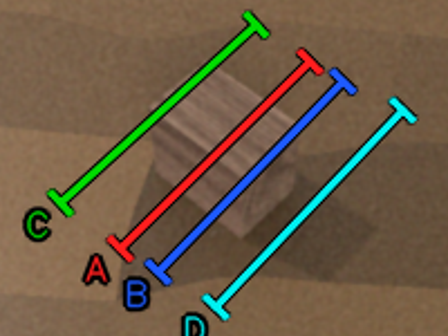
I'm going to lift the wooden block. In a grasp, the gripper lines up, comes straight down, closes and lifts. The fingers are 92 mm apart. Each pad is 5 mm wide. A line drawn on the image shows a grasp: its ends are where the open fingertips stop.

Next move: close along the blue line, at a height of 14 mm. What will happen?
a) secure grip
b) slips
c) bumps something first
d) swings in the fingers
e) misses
a
